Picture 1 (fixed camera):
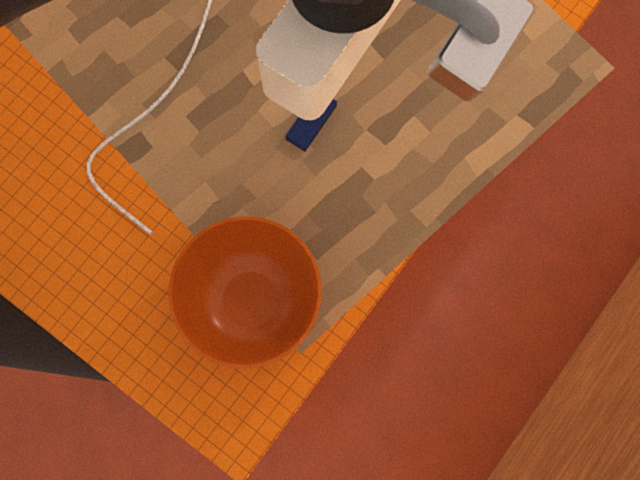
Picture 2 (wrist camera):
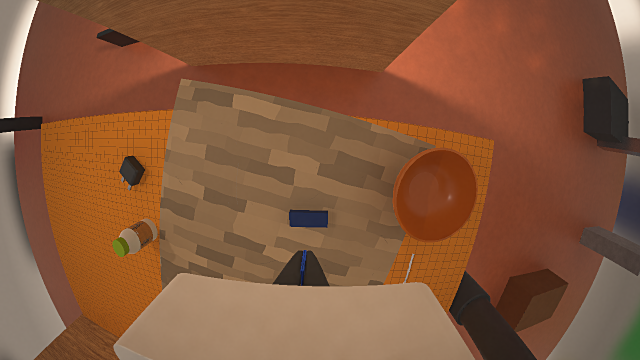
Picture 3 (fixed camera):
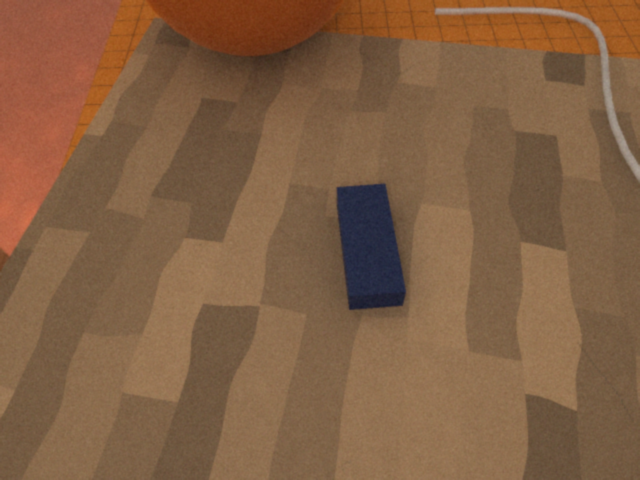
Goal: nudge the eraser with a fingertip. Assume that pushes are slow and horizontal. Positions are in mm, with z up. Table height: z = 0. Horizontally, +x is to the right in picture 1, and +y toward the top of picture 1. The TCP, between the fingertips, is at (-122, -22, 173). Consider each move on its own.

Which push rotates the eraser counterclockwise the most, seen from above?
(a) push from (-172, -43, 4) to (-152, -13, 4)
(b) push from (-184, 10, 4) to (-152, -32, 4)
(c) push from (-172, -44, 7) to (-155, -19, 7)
(b)

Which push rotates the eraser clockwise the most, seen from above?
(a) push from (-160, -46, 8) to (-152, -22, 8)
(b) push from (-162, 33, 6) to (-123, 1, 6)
(b)

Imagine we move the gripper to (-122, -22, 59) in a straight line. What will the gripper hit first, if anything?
Nothing

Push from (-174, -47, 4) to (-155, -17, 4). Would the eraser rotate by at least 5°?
No

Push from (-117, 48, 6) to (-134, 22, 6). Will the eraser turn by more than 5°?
No.

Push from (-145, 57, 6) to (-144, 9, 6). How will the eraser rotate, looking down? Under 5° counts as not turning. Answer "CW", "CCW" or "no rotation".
CW

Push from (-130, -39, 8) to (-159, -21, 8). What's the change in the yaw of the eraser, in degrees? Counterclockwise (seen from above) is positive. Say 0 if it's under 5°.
-29

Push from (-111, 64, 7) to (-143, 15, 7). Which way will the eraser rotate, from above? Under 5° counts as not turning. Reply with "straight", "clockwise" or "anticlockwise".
anticlockwise

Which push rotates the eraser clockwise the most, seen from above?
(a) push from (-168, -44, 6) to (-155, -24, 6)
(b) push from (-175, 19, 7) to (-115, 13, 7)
(b)

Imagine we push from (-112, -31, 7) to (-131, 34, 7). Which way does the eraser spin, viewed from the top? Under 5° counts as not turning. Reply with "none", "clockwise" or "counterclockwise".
counterclockwise

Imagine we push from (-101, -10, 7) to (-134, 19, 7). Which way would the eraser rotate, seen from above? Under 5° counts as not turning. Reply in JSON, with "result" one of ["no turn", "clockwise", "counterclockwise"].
{"result": "counterclockwise"}
